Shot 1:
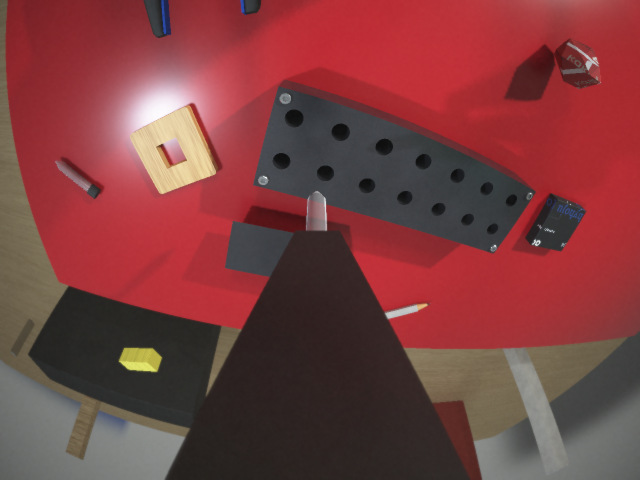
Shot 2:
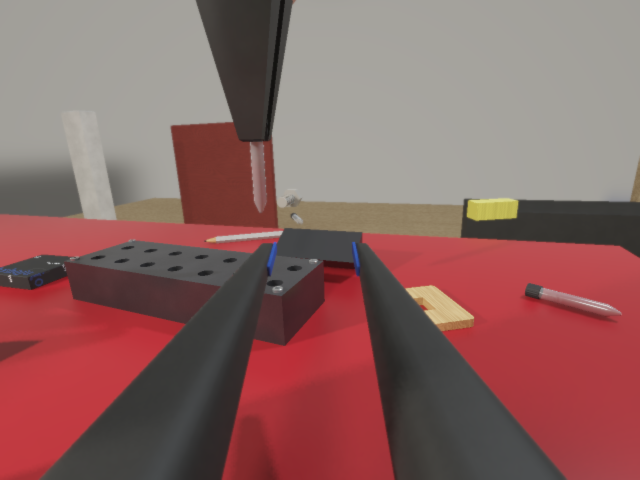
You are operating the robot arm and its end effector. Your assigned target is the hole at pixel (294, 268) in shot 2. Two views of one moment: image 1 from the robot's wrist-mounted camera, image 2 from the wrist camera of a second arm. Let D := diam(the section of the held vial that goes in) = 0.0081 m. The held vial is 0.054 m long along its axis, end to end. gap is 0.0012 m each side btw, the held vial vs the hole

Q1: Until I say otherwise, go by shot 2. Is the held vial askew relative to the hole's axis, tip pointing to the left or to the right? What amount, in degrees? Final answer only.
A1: 1° left

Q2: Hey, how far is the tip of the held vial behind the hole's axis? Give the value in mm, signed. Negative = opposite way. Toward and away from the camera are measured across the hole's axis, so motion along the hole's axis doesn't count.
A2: 4.3

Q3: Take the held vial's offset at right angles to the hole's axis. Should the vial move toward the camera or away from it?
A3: toward

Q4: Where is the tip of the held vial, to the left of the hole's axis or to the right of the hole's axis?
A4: left
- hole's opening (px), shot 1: (281, 161)
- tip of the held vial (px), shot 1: (316, 192)
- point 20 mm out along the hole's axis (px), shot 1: (277, 175)
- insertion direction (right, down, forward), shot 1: [-0.01, -0.60, 0.80]
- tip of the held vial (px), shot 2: (261, 212)
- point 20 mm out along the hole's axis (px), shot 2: (293, 240)
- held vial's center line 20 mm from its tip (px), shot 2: (259, 181)
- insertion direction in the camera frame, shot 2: [0.03, 0.96, 0.28]
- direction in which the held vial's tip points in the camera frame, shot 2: [0.02, 0.96, 0.27]
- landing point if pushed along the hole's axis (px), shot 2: (265, 268)
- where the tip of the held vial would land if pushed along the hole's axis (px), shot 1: (316, 160)
